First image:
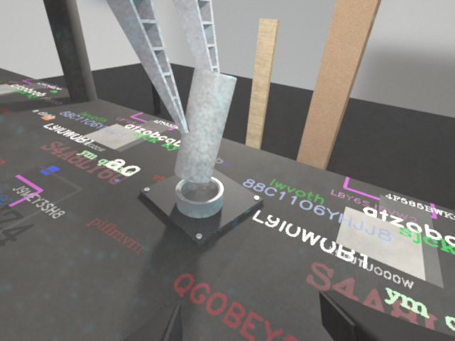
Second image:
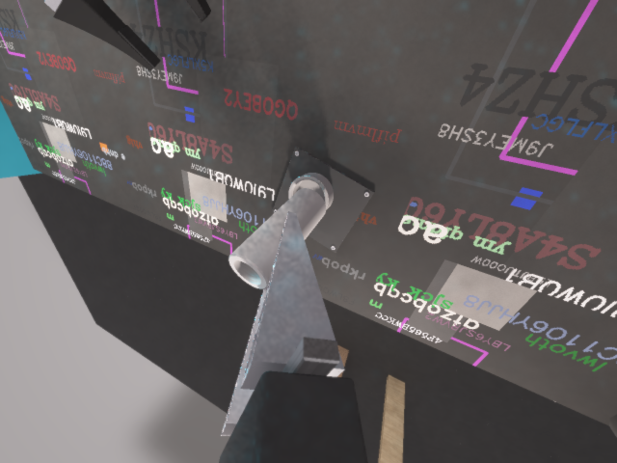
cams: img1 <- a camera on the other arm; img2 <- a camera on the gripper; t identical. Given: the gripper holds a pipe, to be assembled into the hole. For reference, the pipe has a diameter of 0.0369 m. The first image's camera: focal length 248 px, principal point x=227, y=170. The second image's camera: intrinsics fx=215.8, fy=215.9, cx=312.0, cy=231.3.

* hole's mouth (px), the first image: x=199, y=188
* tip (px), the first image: x=193, y=174
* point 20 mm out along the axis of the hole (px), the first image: x=199, y=171
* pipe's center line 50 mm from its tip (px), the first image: x=204, y=125
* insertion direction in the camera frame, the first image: [-0.06, 0.84, 0.54]
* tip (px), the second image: x=310, y=204
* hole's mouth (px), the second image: x=307, y=197
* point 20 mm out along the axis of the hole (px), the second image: x=299, y=203
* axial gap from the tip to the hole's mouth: 13 mm
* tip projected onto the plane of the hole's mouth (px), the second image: x=314, y=200
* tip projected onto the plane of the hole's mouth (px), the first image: x=193, y=185
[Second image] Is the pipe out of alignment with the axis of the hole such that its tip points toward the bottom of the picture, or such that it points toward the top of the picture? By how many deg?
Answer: up, 15°
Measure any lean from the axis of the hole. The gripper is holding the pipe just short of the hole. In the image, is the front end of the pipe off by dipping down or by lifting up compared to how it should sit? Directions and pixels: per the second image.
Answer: up
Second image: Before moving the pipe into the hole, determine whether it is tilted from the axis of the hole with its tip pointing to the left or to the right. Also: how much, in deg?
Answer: right, 6°
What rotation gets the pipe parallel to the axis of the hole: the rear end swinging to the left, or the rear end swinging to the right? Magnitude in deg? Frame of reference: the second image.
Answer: right, 6°
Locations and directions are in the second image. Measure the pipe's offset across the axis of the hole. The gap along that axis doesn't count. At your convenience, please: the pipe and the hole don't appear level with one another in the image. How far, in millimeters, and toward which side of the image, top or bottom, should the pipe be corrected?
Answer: Toward the top, 2 mm
